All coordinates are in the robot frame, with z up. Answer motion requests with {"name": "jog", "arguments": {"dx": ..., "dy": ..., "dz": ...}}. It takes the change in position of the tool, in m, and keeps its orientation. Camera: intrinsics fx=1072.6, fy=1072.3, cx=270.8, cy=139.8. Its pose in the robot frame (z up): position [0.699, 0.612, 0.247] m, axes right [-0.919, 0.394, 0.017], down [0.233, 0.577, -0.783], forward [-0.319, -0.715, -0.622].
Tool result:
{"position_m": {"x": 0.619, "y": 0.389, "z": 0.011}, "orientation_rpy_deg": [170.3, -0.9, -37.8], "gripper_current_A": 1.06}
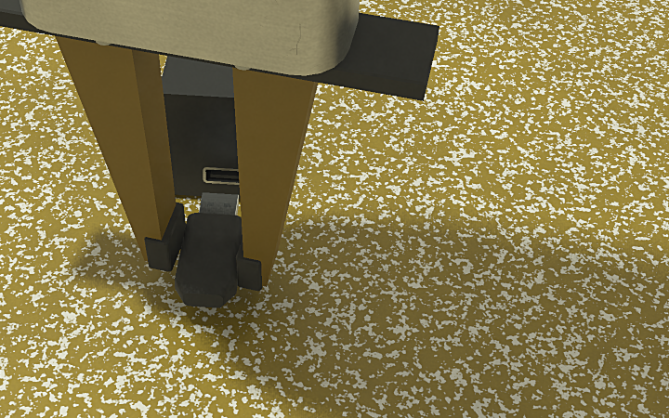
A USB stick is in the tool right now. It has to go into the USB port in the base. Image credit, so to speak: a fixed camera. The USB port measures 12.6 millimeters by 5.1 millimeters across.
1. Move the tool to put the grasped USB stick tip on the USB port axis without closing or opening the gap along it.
{"name": "jog", "arguments": {"dx": 0.000, "dy": 0.000, "dz": 0.000}}
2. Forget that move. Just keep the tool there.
{"name": "jog", "arguments": {"dx": 0.000, "dy": 0.000, "dz": 0.000}}
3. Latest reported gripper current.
1.06 A
